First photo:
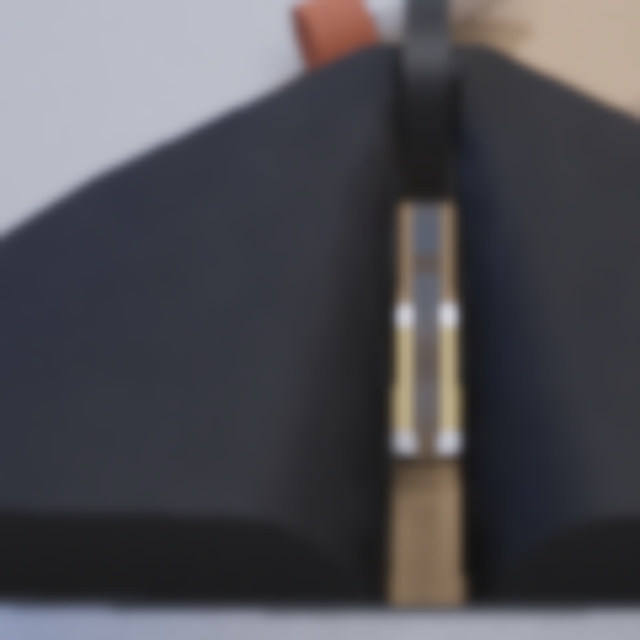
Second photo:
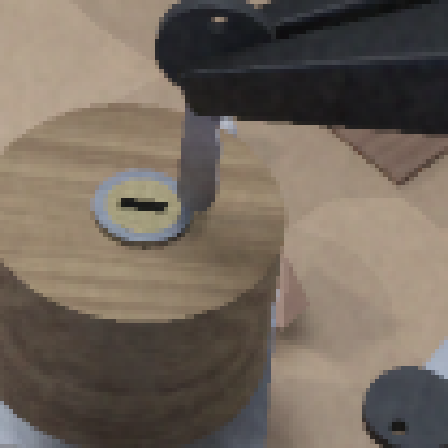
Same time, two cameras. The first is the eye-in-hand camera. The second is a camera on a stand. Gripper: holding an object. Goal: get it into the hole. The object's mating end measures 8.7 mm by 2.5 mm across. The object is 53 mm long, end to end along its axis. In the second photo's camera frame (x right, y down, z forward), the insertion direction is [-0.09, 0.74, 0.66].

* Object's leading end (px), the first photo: (426, 450)
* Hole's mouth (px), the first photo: (427, 376)
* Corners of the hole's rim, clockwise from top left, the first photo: (411, 342), (442, 342), (443, 412), (410, 412)
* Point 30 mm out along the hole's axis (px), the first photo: (427, 112)
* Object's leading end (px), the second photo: (197, 207)
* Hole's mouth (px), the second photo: (143, 205)
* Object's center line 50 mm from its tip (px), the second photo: (219, 14)
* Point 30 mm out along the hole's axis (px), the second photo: (154, 92)
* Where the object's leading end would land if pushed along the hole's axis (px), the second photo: (196, 211)
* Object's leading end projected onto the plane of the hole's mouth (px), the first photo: (426, 459)

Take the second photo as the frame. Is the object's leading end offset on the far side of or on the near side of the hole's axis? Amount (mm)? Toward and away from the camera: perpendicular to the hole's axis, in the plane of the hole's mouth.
Near side, 0.1 mm

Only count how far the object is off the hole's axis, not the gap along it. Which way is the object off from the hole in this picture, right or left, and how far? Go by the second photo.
Right, 10.4 mm

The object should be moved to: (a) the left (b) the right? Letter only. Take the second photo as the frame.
a

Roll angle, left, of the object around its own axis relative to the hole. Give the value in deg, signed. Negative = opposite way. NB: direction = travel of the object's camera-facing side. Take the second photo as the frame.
0

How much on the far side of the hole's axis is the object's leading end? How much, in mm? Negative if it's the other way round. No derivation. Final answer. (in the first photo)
-10.4
